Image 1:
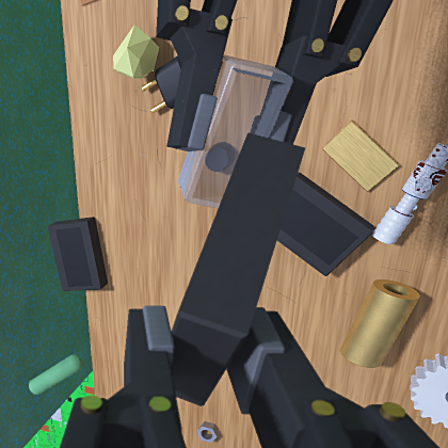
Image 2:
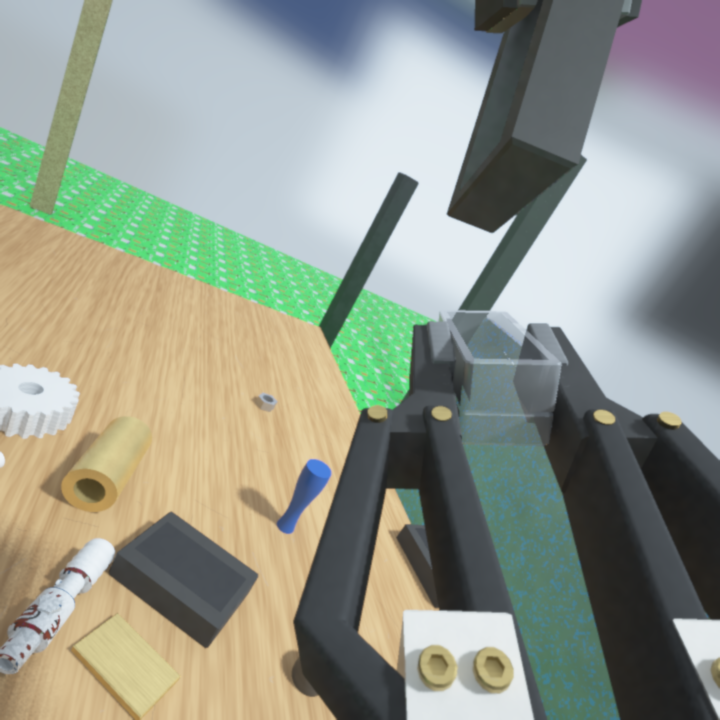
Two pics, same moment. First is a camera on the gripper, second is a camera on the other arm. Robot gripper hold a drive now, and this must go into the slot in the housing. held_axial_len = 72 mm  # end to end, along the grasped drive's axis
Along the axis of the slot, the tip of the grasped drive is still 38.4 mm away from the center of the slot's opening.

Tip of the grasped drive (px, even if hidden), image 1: (252, 194)
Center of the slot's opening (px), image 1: (235, 144)
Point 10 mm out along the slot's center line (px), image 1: (241, 152)
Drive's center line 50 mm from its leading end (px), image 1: (213, 306)
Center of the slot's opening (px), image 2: (490, 332)
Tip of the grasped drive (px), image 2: (500, 196)
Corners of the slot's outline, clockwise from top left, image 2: (446, 311), (501, 312), (549, 360), (474, 358)
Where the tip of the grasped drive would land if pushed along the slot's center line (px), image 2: (486, 326)
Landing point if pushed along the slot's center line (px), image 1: (228, 160)
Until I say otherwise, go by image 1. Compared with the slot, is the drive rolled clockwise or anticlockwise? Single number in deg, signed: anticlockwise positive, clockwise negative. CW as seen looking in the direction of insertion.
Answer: 6
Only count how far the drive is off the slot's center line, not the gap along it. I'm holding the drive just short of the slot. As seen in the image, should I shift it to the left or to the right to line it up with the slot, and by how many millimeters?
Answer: To the right, 1.6 mm
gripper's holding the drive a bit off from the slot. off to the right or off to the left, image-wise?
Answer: to the left
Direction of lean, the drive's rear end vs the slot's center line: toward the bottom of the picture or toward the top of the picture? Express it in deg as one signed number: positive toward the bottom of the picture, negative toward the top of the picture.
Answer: 23
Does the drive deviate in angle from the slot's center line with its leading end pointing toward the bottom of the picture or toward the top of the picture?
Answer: Up
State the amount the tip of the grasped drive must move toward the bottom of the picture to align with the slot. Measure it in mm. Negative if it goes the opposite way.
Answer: -6.1
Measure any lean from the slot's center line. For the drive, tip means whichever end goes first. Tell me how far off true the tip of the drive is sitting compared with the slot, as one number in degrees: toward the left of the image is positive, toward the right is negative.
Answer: -22°
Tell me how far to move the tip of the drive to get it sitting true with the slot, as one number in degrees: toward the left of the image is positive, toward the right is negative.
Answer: 22°
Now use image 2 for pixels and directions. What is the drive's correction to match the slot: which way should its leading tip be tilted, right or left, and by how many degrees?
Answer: Right, 10 degrees
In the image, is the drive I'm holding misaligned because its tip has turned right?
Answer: No
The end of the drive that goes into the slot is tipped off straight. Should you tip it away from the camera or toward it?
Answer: away
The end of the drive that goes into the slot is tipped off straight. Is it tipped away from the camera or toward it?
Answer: toward
